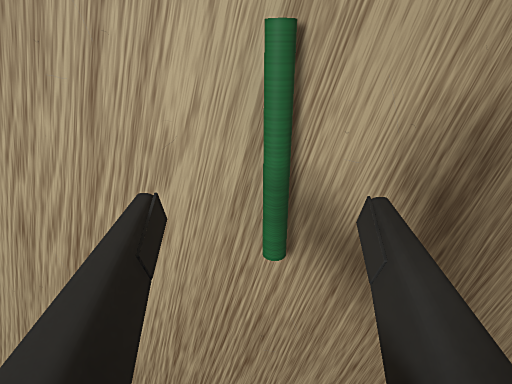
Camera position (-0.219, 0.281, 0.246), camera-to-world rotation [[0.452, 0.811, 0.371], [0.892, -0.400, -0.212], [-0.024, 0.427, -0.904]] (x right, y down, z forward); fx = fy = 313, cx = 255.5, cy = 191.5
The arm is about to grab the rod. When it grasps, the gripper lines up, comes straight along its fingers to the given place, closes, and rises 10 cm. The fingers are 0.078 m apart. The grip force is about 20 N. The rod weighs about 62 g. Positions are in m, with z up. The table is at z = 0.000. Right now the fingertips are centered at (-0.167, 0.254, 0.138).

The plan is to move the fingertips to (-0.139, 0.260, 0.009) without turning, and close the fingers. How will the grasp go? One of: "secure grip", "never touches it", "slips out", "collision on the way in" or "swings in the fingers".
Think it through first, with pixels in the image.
Open fingertips: (236, 155) and (334, 156)
Their height above the table: 0.009 m
Way in: clear.
The fingers overlap it by 0.018 m from their tips.
Width at the pads: 0.021 m
Once gripped, the pads press on it head-on.
Weight: about 62 g
Center of mass: (277, 155)
The pads can hold that.
Answer: secure grip

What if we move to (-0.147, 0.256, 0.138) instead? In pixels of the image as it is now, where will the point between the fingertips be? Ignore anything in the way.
(286, 244)

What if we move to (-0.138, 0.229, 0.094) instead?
(244, 228)

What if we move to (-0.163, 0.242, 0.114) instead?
(242, 200)

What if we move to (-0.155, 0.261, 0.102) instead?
(284, 188)
